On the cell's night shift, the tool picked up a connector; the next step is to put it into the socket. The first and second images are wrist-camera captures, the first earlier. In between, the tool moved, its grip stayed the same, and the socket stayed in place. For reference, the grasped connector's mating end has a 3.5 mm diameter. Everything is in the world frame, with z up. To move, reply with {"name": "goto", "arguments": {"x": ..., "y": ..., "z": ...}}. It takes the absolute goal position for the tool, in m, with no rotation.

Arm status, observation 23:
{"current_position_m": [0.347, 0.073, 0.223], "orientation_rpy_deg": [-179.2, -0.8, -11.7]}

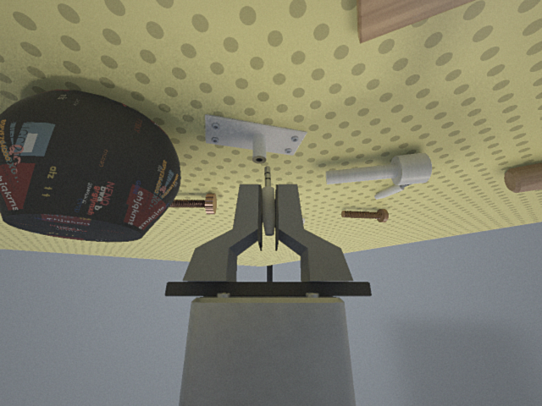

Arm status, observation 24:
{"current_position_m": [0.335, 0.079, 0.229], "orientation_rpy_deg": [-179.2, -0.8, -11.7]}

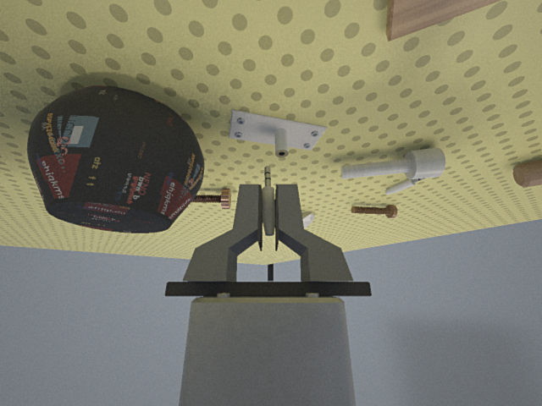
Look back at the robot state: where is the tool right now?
[0.335, 0.079, 0.229]
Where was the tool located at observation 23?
[0.347, 0.073, 0.223]
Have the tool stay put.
{"name": "goto", "arguments": {"x": 0.335, "y": 0.079, "z": 0.229}}
